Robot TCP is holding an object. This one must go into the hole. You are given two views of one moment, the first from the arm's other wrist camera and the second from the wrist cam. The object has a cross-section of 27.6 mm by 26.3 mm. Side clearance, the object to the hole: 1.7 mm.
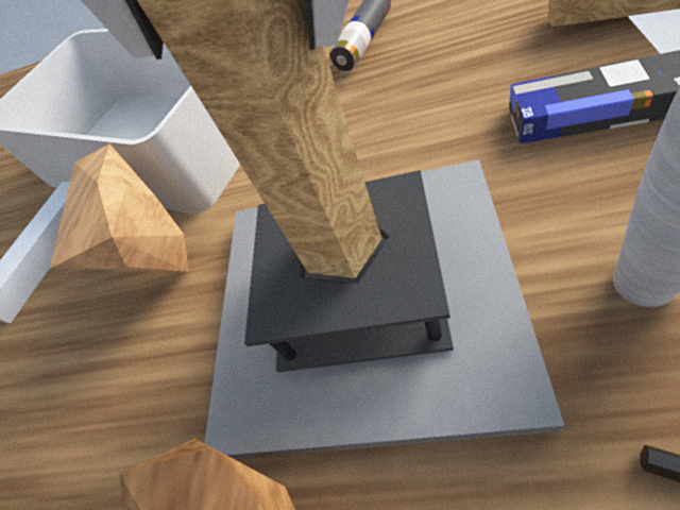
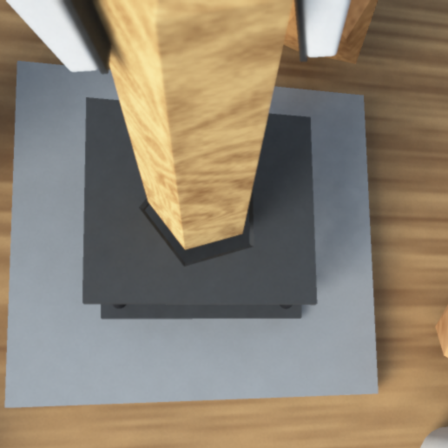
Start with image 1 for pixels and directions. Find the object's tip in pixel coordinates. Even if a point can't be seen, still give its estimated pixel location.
(341, 248)

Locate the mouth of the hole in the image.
(339, 245)

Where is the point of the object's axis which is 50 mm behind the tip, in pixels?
(290, 137)

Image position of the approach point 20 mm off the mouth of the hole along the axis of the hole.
(322, 209)

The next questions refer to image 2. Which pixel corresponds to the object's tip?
(200, 205)

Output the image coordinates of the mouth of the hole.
(203, 210)

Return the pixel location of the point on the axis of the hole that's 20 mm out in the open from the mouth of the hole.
(203, 183)

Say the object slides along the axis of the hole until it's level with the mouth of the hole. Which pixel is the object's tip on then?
(200, 205)

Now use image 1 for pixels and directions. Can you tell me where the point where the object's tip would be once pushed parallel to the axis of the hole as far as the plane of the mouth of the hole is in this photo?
(341, 248)

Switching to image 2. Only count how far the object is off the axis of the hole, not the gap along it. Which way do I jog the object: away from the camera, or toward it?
toward

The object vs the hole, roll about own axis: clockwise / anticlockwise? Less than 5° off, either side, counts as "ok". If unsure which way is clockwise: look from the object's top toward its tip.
ok

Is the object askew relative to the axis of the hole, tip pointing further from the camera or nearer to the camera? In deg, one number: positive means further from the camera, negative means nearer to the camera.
0

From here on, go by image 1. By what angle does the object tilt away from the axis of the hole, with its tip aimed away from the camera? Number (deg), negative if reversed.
0
